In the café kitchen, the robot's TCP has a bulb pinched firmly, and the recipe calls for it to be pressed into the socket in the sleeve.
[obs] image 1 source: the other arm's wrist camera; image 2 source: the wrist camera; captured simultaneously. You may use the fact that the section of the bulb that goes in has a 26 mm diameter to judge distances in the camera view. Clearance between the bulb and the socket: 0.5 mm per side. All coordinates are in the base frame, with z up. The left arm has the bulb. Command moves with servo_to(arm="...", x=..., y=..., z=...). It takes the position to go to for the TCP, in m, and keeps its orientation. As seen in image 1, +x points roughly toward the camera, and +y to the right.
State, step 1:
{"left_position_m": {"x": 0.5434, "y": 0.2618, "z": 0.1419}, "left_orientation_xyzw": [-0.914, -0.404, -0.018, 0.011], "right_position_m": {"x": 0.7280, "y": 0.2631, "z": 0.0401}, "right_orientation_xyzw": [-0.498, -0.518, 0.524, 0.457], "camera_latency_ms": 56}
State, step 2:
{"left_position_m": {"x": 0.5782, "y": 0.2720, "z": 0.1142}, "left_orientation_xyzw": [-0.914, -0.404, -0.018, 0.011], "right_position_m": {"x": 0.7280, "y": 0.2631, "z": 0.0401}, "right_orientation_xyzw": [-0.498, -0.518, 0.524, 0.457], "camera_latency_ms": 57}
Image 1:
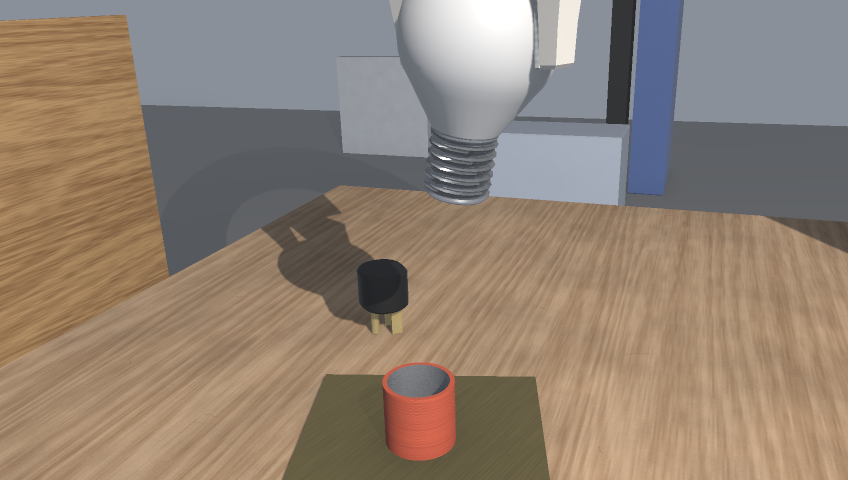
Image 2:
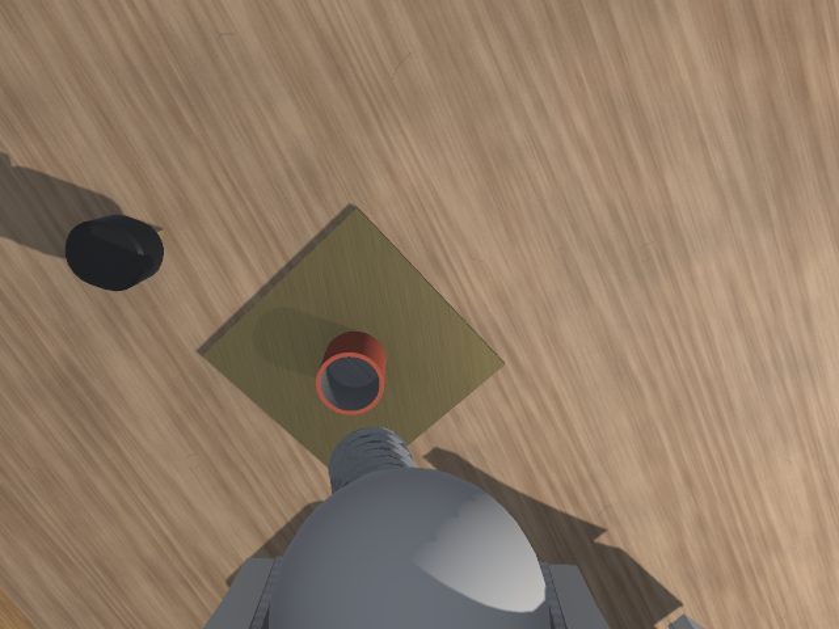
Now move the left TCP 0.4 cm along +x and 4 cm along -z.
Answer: servo_to(arm="left", x=0.5822, y=0.2720, z=0.0742)
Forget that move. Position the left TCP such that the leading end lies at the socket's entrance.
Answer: servo_to(arm="left", x=0.5775, y=0.2545, z=0.0310)
